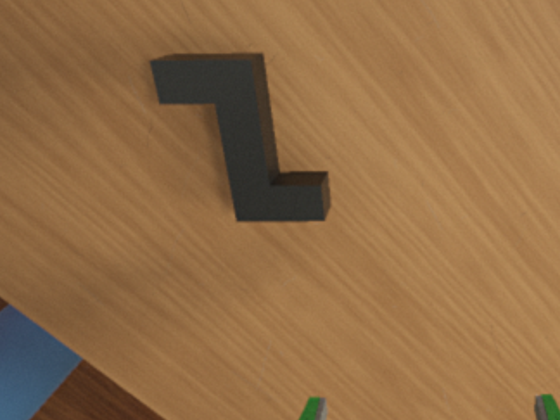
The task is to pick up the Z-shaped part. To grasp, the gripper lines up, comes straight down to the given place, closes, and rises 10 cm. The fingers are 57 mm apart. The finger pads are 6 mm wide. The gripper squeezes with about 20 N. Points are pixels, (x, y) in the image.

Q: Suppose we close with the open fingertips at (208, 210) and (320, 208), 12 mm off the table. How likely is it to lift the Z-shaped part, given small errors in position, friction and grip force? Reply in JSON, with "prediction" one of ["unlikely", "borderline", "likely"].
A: {"prediction": "unlikely"}
